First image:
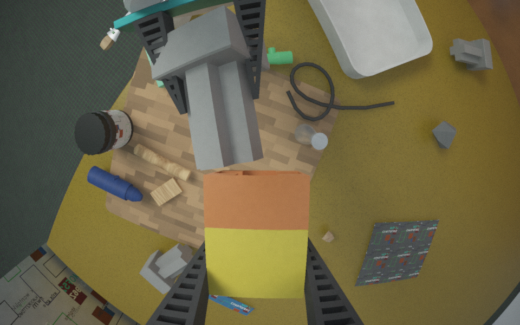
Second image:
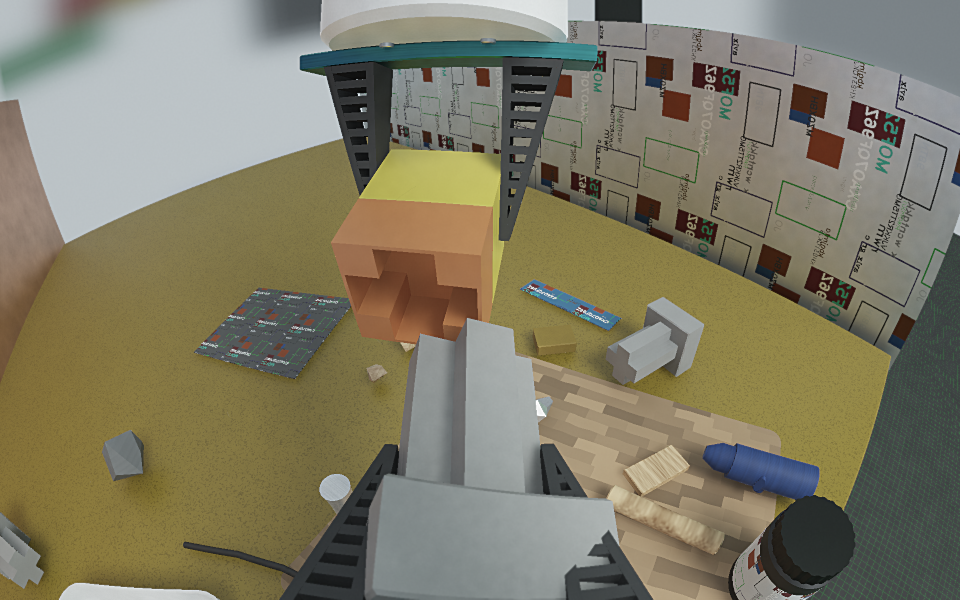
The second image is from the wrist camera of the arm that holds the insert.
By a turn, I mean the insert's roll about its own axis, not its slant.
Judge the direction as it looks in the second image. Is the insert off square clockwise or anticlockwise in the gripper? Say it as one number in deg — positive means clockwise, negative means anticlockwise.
20
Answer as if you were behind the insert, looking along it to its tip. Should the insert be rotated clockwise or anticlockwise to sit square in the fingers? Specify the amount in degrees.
anticlockwise, 20°
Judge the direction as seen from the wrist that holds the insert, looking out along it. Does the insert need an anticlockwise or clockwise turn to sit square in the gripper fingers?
anticlockwise
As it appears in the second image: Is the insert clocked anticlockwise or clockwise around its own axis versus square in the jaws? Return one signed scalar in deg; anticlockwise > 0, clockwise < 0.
-20
